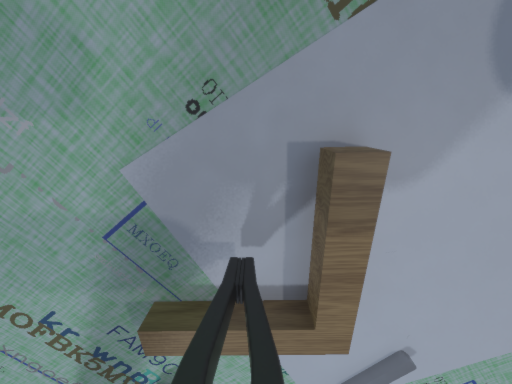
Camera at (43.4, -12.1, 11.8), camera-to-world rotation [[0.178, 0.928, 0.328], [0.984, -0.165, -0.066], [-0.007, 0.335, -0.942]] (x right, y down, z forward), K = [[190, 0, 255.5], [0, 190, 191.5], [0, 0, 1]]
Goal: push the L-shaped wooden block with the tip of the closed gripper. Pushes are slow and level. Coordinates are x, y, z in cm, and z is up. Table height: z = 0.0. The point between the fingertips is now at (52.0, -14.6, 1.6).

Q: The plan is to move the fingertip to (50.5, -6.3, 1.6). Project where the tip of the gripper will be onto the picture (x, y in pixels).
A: (371, 228)

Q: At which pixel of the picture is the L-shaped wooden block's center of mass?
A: (282, 294)

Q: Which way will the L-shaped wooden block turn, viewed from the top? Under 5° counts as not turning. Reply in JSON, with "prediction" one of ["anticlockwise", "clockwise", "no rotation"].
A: {"prediction": "clockwise"}

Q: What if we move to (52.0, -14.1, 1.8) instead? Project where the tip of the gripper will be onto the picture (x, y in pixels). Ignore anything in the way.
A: (250, 266)

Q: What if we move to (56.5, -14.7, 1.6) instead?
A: (254, 315)

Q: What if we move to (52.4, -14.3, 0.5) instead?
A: (249, 260)
